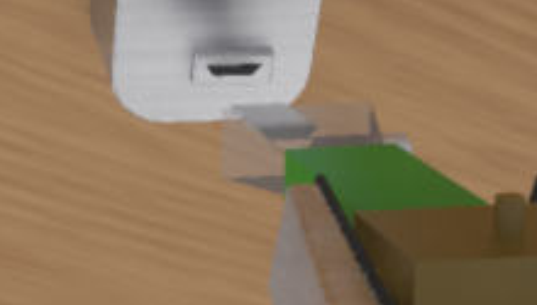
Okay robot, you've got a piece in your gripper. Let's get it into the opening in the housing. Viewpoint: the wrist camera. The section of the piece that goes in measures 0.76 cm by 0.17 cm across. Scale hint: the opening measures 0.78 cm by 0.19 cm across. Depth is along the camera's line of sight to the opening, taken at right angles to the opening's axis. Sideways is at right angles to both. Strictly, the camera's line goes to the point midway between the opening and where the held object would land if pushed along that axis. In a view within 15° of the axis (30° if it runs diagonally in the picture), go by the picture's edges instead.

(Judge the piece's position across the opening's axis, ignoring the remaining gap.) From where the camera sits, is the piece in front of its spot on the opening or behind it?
behind

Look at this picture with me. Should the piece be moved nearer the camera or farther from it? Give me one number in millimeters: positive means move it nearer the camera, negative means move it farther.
+2.9 mm

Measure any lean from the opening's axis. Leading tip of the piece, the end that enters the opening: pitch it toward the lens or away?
Toward the lens

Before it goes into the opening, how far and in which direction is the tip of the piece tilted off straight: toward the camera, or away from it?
16° away from the camera

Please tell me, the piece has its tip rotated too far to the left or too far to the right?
Too far to the left.

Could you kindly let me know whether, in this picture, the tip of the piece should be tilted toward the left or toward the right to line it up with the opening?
The tip should be tilted toward the right.
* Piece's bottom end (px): (256, 109)
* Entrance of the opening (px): (233, 70)
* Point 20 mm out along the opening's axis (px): (274, 149)
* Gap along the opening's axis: 6.6 mm
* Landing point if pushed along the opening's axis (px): (243, 84)
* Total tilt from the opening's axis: 18°
